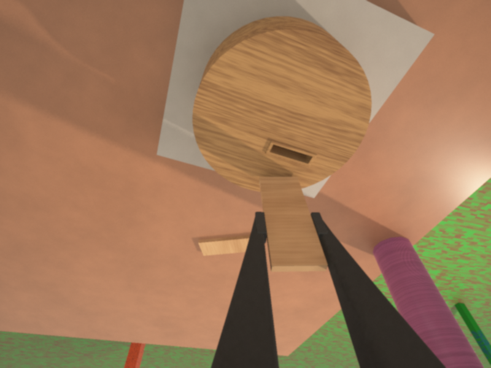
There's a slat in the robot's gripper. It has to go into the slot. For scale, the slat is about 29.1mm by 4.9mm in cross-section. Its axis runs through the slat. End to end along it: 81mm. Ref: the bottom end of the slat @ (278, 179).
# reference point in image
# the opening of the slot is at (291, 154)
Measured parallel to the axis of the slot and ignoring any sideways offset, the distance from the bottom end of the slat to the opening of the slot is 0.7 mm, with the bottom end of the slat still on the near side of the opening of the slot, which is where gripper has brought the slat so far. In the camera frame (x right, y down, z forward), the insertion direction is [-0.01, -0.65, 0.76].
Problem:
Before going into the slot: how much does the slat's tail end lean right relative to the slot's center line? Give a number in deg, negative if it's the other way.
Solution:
3
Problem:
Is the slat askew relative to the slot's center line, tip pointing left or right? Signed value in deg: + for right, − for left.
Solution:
-3
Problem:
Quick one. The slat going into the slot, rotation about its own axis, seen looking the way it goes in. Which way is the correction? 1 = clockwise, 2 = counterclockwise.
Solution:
1
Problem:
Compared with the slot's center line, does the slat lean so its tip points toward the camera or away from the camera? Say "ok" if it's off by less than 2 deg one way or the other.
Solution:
Away
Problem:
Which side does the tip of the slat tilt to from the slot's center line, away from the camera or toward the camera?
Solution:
Away
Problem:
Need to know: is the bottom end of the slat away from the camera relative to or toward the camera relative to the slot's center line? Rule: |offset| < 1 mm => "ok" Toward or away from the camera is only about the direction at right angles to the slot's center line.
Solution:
Away
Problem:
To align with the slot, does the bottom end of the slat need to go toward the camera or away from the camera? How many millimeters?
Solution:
Toward, 20 mm
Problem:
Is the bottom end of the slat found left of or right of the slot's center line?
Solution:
Left
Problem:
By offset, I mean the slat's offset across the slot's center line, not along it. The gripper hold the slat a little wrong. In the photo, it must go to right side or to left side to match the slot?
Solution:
Right side
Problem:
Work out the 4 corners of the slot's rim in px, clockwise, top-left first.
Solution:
(273, 144), (312, 156), (308, 163), (269, 152)
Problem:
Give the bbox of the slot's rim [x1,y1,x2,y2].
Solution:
[269, 144, 312, 163]
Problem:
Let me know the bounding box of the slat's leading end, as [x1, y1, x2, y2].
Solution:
[259, 176, 297, 181]
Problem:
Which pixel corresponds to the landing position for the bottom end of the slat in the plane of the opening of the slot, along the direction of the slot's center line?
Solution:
(278, 178)
